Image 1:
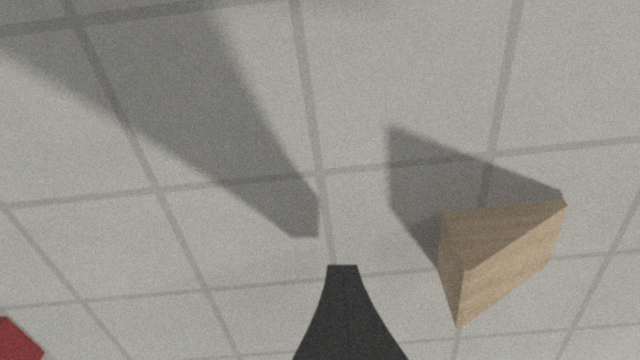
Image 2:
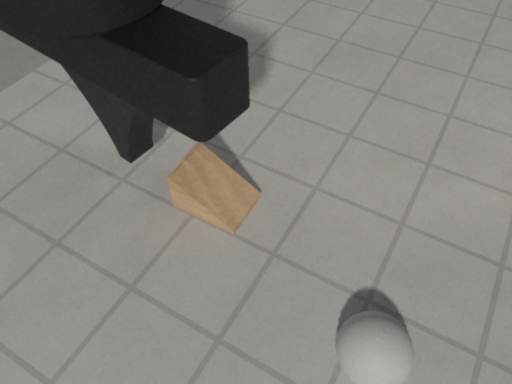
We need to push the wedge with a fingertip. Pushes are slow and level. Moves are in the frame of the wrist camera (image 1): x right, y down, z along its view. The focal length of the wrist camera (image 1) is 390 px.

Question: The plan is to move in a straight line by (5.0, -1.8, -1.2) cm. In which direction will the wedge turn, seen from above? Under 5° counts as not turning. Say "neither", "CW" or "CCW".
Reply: CW

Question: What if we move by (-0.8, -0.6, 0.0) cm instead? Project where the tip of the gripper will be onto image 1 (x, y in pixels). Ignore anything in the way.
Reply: (318, 260)

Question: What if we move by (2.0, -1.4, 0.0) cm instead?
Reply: (400, 237)

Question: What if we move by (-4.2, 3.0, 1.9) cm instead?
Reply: (229, 343)
